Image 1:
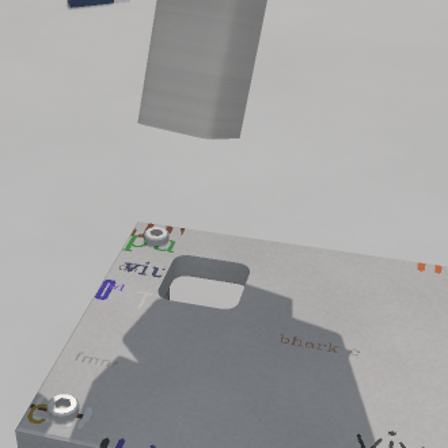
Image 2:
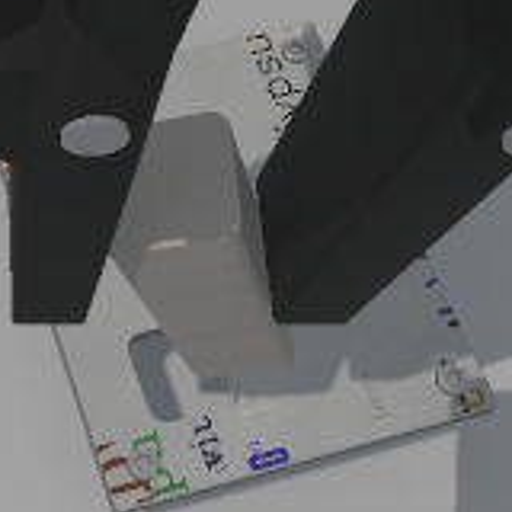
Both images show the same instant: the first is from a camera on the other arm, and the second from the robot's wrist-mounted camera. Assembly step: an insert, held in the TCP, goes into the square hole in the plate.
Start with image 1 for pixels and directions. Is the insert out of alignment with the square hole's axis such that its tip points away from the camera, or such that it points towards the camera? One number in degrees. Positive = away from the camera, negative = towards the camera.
-20

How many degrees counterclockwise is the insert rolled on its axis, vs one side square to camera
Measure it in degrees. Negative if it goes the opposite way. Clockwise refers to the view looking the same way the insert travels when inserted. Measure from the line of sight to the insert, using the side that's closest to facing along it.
-27

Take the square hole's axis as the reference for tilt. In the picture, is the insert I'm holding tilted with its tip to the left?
Yes

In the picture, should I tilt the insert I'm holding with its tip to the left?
No

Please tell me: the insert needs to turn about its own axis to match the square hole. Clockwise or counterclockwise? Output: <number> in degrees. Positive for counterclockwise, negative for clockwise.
15

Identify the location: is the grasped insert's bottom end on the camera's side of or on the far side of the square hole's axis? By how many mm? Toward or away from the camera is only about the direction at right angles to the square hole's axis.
Far side, 0.6 mm

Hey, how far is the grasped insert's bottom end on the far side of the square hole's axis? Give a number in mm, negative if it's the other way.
0.6
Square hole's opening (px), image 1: [204, 280]
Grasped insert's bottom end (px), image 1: [189, 130]
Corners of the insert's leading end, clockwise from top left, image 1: [132, 122], [173, 122], [243, 138], [207, 139]
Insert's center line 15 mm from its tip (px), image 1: [207, 27]
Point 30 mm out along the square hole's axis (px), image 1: [210, 119]
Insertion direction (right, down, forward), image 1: [0.02, 0.75, 0.66]
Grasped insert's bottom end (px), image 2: [237, 325]
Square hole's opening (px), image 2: [183, 369]
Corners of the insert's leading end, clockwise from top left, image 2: [181, 283], [283, 270], [296, 369], [190, 380]
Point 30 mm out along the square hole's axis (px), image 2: [229, 296]
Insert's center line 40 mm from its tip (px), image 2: [176, 204]
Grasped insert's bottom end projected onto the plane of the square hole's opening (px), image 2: [192, 388]
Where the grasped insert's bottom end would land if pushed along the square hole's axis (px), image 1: [186, 278]
